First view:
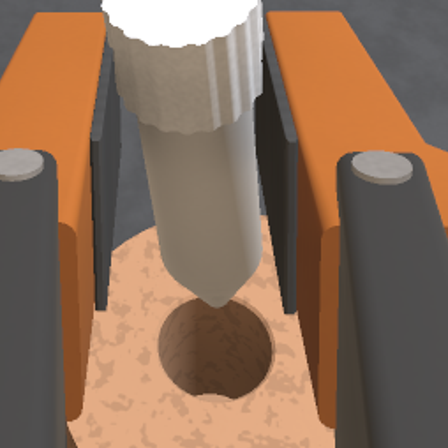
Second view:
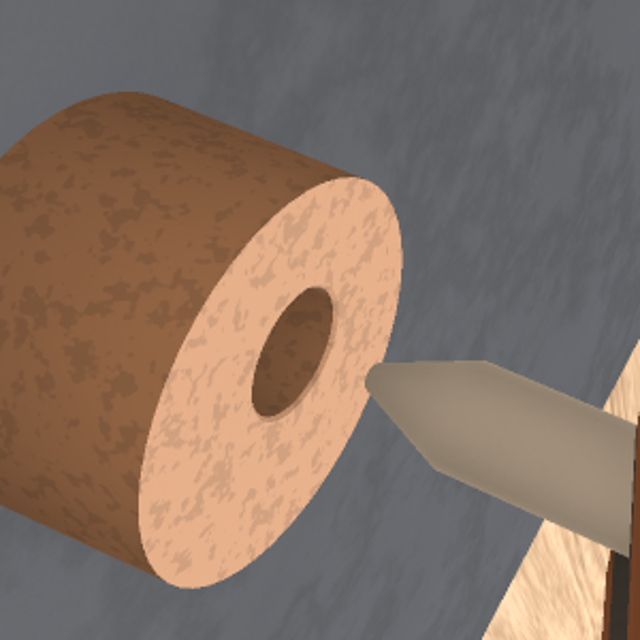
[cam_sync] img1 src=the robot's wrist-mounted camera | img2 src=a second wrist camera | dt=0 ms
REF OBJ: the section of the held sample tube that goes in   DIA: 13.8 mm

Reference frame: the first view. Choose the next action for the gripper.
Tilt the held sample tube's tail end 4° to the right and 5° further from the camera, pivoting on its tip. Shift the held sample tube 1.5 mm nearer to the camera. Then push it straight in.
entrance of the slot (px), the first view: (214, 344)
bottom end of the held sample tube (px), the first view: (217, 296)
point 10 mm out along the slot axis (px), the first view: (215, 302)
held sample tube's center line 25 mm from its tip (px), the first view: (204, 190)
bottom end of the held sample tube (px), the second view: (373, 376)
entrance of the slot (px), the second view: (297, 353)
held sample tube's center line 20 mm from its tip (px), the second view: (518, 440)
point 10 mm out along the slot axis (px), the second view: (371, 385)
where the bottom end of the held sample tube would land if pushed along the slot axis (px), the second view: (304, 347)
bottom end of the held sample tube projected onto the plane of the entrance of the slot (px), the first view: (216, 335)
